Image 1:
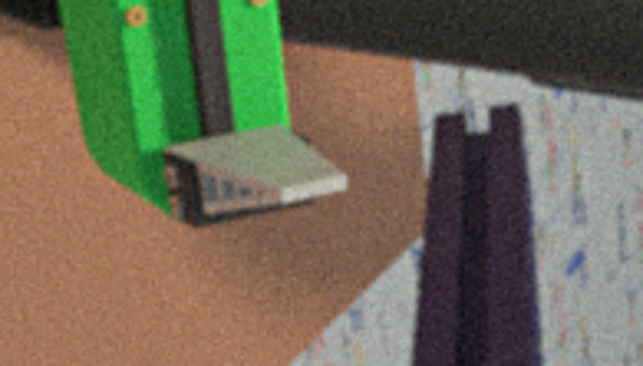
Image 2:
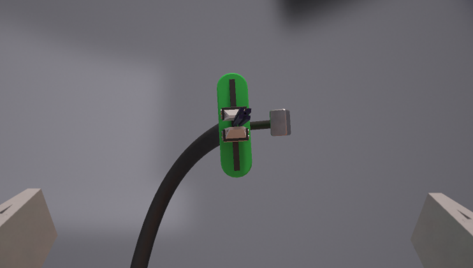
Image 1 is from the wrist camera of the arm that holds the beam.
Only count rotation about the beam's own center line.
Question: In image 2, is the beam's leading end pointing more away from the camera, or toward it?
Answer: toward
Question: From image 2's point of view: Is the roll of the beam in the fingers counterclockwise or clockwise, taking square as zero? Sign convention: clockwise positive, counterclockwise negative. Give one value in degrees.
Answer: 9
